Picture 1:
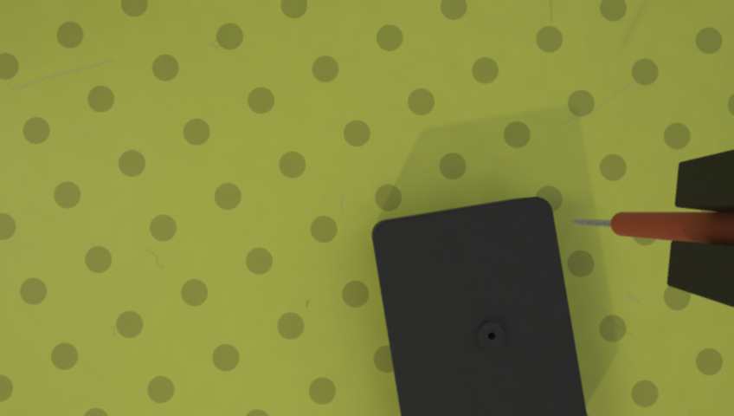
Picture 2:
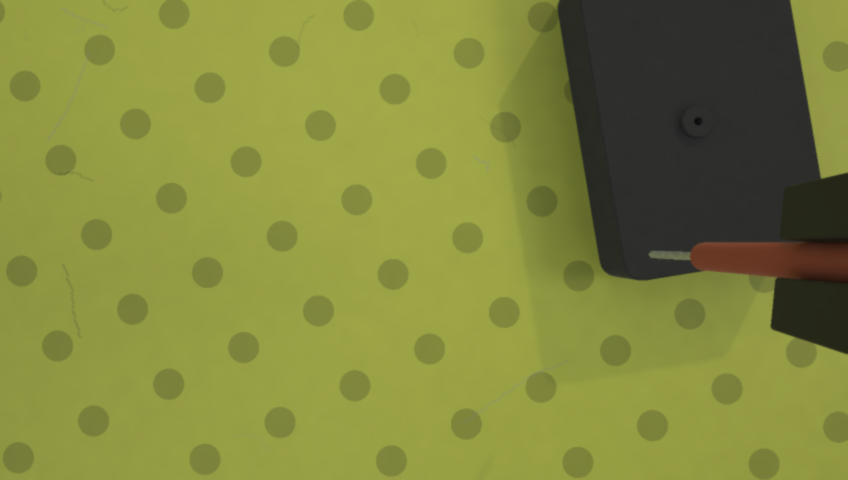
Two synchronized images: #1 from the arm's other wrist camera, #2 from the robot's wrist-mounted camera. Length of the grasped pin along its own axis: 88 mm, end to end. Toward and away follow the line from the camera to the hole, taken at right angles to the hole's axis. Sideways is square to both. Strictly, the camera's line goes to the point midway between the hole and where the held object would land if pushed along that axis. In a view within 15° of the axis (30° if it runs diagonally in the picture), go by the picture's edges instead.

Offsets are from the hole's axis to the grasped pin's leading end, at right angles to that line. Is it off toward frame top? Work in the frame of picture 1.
Yes

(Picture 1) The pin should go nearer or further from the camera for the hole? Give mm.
Nearer, 4.6 mm.
